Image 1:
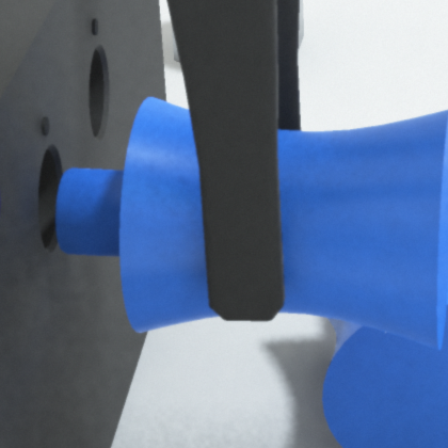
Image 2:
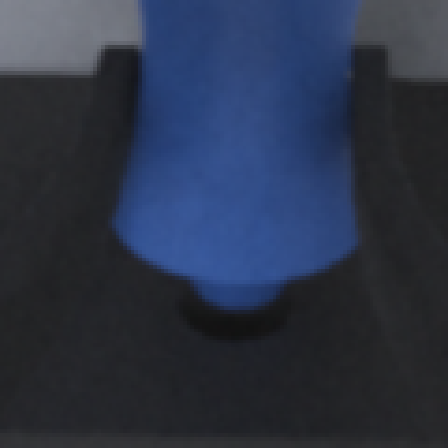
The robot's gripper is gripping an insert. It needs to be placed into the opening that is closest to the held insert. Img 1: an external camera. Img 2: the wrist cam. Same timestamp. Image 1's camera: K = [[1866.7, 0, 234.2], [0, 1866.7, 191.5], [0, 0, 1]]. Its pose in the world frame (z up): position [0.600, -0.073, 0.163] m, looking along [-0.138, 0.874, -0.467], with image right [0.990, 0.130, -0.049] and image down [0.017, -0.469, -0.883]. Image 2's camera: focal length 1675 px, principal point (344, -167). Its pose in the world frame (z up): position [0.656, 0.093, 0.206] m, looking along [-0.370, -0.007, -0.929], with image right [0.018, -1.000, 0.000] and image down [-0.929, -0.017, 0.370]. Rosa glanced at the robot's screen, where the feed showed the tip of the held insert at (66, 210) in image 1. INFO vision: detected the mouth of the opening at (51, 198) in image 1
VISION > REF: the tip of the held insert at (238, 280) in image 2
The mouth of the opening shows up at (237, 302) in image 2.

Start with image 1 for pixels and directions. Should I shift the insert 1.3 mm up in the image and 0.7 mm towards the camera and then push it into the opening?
Yes. It's already straight, so go ahead.
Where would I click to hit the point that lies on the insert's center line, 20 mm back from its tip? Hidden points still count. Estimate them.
(247, 219)
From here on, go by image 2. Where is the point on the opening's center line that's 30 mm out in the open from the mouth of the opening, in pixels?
(236, 34)
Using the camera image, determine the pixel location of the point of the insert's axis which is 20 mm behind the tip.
(245, 104)
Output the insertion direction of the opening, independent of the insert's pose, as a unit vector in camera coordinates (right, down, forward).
[-0.02, 0.93, 0.37]
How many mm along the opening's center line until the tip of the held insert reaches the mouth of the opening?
1.5 mm
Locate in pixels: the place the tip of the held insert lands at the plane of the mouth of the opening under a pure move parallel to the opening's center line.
(238, 293)
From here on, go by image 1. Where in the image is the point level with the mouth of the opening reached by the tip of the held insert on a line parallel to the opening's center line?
(52, 210)
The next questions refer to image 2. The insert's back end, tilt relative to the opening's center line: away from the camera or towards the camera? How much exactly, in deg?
0.6 degrees away
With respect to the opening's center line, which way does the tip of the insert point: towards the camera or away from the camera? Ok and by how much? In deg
0.6 degrees towards
